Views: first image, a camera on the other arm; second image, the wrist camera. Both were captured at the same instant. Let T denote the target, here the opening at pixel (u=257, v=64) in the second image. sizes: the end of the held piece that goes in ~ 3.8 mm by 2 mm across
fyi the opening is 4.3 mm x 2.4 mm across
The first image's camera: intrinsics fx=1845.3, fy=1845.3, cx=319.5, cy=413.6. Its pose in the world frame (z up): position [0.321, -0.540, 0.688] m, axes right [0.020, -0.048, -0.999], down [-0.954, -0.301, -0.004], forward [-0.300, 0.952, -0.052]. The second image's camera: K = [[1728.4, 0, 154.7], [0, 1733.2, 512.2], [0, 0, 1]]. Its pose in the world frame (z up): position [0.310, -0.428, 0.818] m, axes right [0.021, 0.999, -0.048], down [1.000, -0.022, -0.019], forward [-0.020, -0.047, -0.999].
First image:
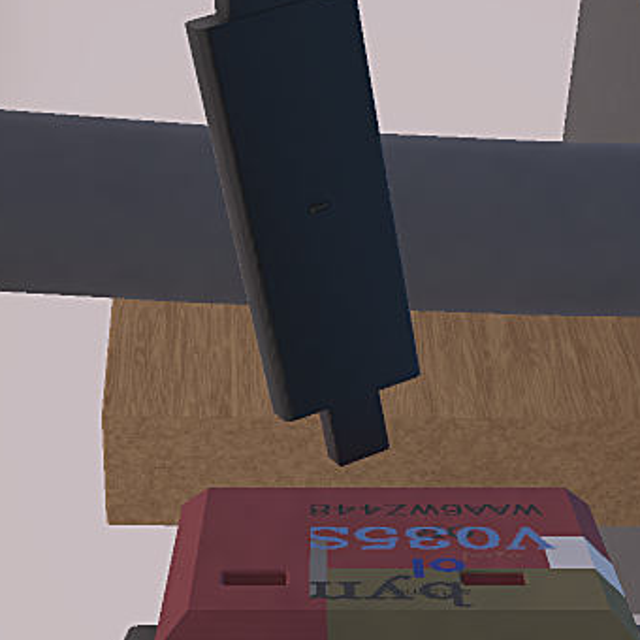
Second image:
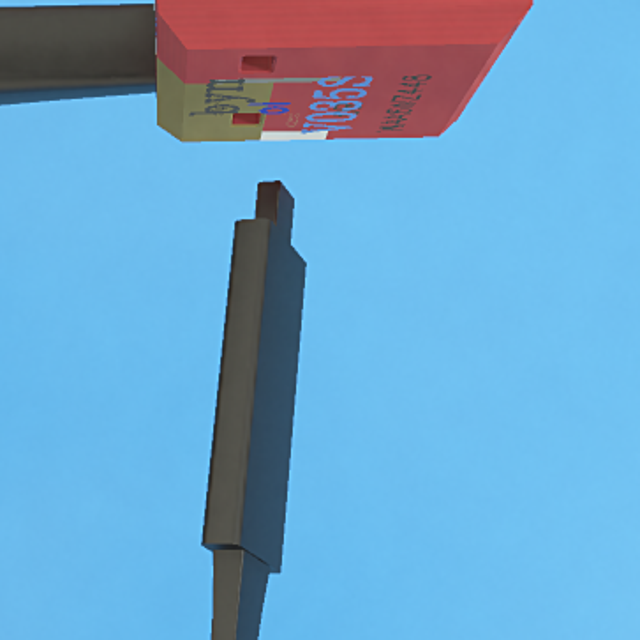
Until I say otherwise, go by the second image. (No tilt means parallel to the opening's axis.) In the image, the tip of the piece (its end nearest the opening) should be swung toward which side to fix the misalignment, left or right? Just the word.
left
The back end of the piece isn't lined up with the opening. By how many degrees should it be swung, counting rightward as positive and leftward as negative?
+6.2°
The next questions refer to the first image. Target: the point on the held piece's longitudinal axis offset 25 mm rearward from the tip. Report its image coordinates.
(287, 91)
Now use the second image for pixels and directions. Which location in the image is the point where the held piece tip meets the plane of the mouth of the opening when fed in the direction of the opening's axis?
(274, 90)
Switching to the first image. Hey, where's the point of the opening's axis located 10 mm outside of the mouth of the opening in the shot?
(253, 435)
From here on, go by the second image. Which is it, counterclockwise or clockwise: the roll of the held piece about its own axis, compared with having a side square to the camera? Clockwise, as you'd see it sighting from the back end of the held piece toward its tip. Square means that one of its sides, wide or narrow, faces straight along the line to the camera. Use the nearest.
Counterclockwise
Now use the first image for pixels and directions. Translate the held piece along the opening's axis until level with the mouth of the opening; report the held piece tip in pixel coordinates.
(358, 567)
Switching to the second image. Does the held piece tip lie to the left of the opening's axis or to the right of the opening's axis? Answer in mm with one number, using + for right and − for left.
1.3
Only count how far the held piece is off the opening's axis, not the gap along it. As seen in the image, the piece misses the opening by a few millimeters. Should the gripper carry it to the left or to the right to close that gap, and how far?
To the left, 1.3 mm
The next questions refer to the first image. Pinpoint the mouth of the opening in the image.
(254, 577)
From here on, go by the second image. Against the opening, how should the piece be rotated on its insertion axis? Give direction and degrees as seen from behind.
Clockwise 23.3°
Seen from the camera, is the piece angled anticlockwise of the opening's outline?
Yes
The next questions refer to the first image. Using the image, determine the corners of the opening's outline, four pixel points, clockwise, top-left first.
(223, 570), (286, 570), (286, 584), (222, 584)
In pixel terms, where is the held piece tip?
(359, 453)
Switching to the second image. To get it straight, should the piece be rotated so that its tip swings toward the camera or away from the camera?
Toward the camera
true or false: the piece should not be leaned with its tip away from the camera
true
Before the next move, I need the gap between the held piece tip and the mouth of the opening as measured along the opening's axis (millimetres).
8.2 mm
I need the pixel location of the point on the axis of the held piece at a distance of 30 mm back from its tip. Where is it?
(242, 554)
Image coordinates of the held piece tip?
(276, 190)
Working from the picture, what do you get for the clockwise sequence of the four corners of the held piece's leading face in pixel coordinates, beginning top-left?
(257, 181), (280, 179), (295, 199), (272, 200)
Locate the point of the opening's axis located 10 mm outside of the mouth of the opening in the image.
(260, 194)
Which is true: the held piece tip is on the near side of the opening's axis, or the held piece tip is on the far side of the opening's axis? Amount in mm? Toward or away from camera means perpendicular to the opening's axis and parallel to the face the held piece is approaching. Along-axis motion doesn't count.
Far side, 7.1 mm
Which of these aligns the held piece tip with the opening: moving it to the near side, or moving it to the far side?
Near side
